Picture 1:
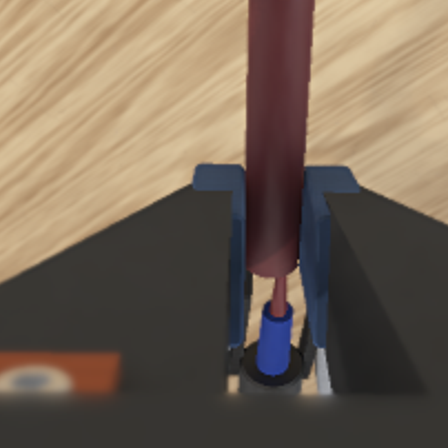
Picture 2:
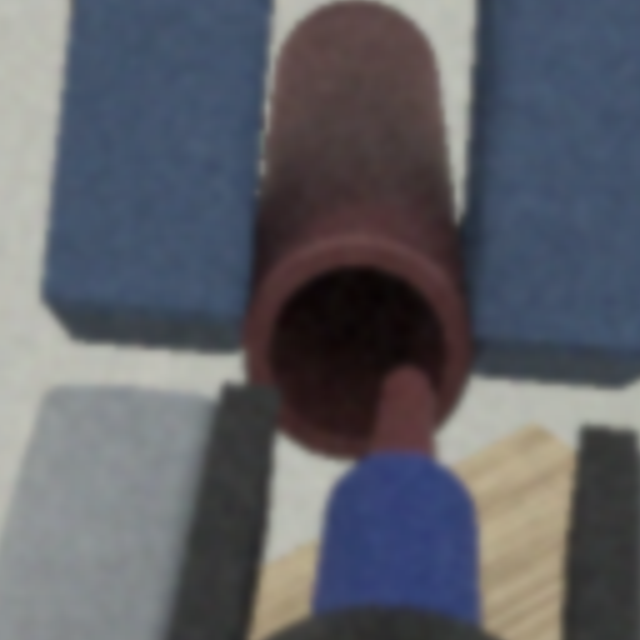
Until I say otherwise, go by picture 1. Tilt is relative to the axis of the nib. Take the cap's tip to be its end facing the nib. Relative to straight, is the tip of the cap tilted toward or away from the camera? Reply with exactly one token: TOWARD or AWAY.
TOWARD
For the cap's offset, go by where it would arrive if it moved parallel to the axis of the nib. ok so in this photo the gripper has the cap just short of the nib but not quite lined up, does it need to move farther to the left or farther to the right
farther to the right
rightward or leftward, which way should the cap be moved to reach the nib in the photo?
rightward
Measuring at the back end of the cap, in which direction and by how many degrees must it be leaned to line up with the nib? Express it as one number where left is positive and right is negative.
-2°
